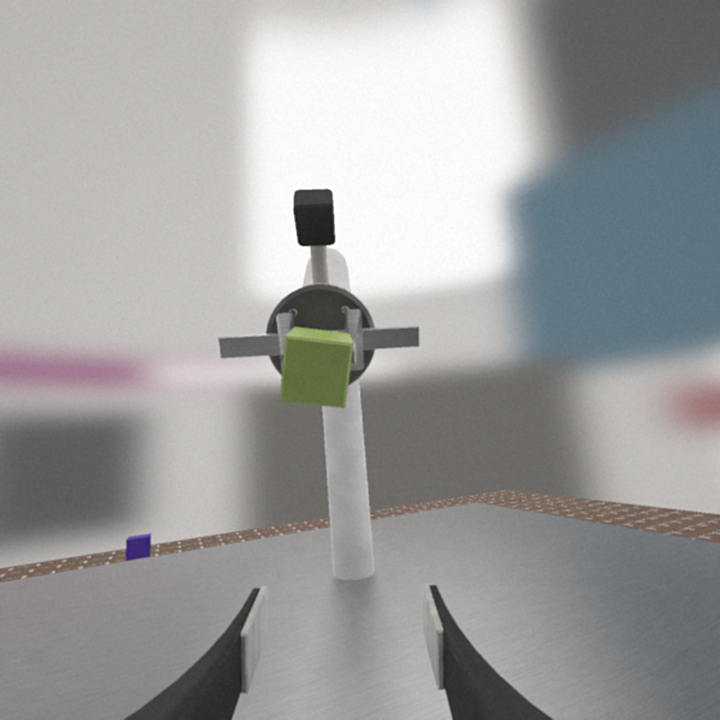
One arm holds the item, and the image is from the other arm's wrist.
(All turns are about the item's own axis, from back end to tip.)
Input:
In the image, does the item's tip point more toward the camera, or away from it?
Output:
Toward
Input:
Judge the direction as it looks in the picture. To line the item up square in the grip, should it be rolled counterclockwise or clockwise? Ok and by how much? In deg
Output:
Counterclockwise, 10°
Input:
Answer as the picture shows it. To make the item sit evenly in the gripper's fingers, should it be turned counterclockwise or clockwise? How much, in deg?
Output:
Counterclockwise, 10°
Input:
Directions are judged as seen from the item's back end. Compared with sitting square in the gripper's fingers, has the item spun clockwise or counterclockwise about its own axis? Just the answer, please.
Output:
Counterclockwise
